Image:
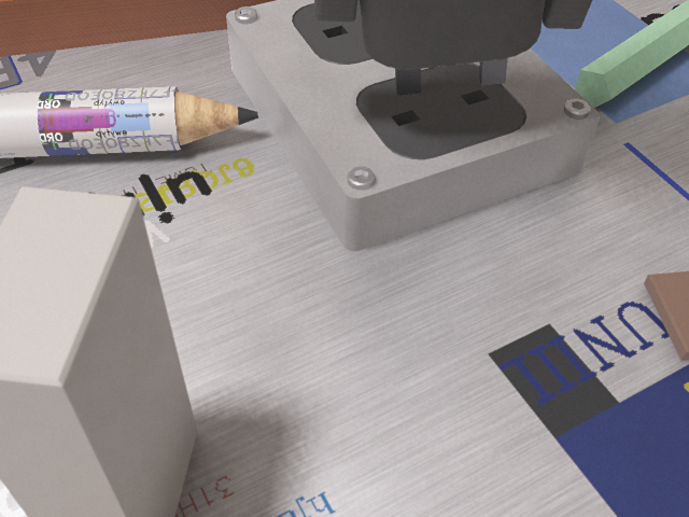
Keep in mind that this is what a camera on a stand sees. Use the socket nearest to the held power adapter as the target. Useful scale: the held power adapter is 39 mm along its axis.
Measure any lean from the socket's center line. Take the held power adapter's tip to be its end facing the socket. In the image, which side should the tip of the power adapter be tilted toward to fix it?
Left
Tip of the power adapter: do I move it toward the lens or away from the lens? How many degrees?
Toward the lens, 5°
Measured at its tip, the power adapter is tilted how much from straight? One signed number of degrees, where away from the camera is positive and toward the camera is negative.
+5°
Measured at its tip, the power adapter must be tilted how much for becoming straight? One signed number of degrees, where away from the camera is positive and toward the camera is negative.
-5°
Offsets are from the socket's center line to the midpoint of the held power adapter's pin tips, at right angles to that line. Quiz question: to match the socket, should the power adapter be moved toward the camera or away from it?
Away from it
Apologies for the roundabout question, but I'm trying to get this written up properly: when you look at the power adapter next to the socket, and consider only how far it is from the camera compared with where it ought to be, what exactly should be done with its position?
Move it farther from the camera
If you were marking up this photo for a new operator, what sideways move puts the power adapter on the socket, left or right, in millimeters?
Left, 1.6 mm
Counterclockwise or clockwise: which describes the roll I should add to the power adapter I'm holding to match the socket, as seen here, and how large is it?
Counterclockwise, 22°.
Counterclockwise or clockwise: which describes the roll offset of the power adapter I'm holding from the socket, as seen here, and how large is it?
Clockwise, 22°.
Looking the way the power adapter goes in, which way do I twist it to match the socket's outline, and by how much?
Counterclockwise, 22°
